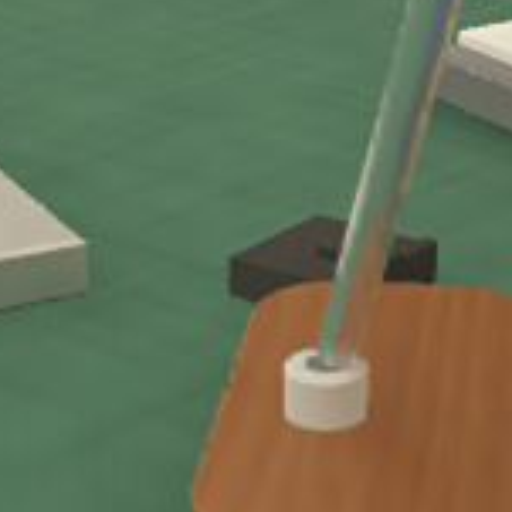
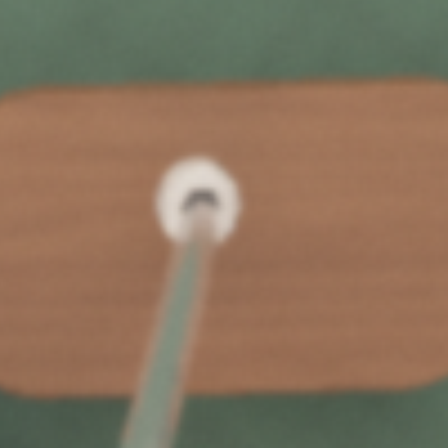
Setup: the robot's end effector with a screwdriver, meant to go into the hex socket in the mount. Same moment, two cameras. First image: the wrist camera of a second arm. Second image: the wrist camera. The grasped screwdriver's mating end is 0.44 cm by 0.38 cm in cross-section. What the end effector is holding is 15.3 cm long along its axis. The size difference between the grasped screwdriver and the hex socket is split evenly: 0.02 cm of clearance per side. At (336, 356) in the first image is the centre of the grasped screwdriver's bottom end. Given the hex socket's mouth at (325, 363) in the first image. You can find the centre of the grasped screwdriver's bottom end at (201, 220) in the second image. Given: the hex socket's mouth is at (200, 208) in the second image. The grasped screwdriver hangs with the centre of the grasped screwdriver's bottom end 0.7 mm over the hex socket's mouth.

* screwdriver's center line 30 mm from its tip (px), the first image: (408, 96)
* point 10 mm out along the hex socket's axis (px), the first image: (326, 269)
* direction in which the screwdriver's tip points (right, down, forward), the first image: [-0.19, 0.73, 0.66]
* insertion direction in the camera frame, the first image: [0.01, 0.88, 0.48]
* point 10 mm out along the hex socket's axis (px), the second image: (211, 226)
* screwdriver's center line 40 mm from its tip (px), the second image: (156, 403)
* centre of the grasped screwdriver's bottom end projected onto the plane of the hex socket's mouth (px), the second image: (200, 219)
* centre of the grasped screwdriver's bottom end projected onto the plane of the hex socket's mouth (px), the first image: (336, 363)
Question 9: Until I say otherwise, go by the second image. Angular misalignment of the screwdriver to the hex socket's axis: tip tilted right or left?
right
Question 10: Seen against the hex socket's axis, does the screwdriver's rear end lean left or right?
left
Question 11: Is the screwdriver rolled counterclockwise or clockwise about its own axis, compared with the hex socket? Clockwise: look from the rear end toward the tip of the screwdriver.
clockwise
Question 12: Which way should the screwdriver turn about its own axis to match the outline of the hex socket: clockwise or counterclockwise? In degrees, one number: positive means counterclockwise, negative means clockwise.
18
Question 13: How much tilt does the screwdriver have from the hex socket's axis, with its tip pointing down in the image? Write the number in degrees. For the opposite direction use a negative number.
-13
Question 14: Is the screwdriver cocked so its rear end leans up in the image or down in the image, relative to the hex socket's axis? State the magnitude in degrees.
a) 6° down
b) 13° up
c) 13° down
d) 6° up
c
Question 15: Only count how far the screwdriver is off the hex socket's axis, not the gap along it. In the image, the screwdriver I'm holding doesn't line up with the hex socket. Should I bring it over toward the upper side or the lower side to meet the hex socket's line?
upper
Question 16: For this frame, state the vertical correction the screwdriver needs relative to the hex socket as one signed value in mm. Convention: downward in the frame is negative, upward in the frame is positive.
+1.1 mm
